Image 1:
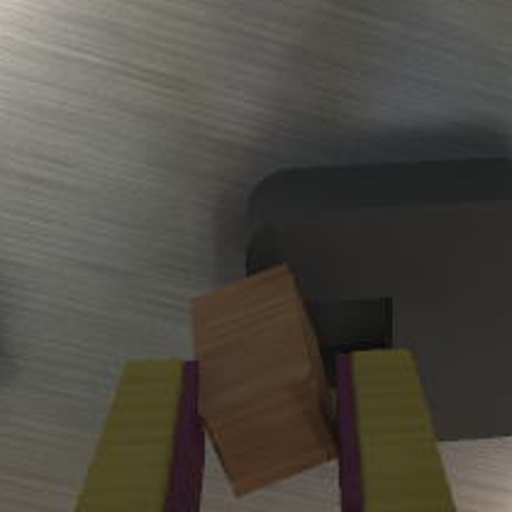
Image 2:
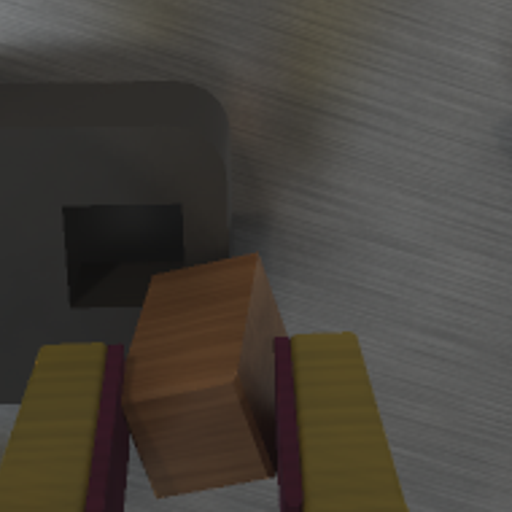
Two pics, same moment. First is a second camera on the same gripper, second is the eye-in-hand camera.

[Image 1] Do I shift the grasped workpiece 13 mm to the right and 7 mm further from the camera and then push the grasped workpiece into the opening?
Not yet. Swing the grasped workpiece's back end 6° to the left, pivoting on its tip. Roll it 17° clockwise, as seen from its back end. Then make that move, and guide it straight in.
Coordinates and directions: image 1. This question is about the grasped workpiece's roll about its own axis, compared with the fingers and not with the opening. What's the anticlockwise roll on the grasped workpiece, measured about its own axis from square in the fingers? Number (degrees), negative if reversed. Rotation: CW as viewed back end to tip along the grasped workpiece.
16
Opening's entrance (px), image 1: (341, 345)
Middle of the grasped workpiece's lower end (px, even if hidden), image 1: (254, 317)
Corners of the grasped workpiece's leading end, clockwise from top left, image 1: (195, 298), (282, 265), (310, 336), (225, 369)
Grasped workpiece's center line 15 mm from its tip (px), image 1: (265, 390)
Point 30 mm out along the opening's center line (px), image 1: (362, 509)
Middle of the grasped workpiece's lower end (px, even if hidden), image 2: (222, 307)
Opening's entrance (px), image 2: (125, 256)
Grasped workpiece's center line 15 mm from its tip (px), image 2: (206, 388)
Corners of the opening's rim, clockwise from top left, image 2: (62, 205), (182, 203), (186, 306), (69, 308)
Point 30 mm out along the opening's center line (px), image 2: (91, 428)
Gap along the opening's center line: 1 mm
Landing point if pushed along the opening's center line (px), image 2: (223, 299)
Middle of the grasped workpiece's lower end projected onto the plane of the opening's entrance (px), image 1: (254, 311)
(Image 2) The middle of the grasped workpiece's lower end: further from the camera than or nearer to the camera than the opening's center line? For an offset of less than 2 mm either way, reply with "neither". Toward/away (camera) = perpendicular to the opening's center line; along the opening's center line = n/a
Further
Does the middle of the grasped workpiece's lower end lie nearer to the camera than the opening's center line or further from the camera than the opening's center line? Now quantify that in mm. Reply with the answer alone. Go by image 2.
5 mm further
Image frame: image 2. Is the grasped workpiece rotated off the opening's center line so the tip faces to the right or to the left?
Right
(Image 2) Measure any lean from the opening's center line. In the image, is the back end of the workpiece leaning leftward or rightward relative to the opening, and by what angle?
Leftward, 6°
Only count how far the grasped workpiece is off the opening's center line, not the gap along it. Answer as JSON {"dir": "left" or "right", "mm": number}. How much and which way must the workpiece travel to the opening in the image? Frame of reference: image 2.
{"dir": "left", "mm": 14}
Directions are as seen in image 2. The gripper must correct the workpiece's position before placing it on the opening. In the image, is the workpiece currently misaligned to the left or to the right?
To the right
